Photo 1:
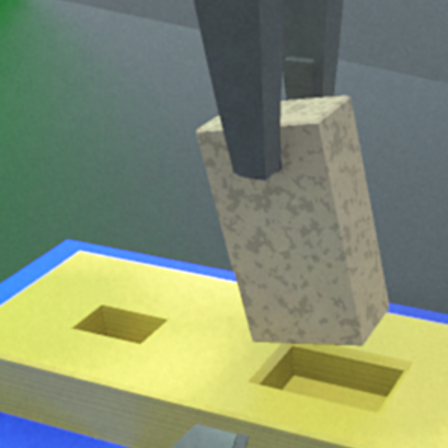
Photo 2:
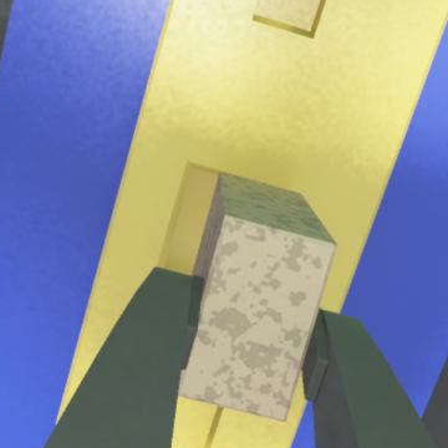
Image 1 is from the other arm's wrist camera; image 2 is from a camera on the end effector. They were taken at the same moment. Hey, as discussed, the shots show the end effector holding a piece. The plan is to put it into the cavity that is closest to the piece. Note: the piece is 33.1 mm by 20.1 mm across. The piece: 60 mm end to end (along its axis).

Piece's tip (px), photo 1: [321, 326]
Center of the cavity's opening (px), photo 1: [331, 371]
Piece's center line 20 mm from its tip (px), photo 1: [306, 260]
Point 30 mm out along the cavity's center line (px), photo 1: [329, 275]
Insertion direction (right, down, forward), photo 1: [0.01, 0.84, 0.54]
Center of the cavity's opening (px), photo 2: [215, 245]
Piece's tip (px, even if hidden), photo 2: [242, 248]
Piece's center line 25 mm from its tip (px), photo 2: [246, 273]
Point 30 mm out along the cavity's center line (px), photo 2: [210, 296]
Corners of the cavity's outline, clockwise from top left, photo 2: [192, 170], [277, 194], [237, 315], [156, 293]
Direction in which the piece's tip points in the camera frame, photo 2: [-0.05, -0.13, 0.99]
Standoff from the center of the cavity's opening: 10.1 mm
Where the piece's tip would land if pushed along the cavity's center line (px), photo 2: [242, 232]
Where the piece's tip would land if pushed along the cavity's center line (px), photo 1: [322, 357]
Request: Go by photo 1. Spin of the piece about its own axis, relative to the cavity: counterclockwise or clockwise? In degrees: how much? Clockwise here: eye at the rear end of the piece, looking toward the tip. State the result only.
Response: 1° counterclockwise
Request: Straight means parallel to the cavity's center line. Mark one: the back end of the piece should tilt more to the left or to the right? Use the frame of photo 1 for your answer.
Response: right
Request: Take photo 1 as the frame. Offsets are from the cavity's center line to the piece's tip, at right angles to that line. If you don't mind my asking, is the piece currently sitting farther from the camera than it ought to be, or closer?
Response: farther
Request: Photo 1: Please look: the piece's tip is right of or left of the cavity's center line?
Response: Left
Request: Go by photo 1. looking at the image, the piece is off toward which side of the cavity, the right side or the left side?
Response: the left side
